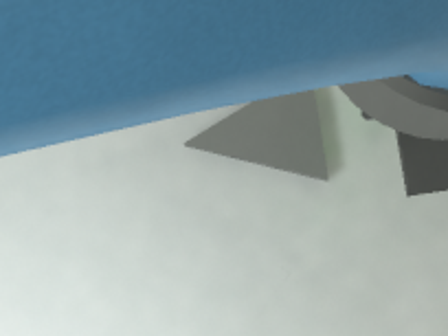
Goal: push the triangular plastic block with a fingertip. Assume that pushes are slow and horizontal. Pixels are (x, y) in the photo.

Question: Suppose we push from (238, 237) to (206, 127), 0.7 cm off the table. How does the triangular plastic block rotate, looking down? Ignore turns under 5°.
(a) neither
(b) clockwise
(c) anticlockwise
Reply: b
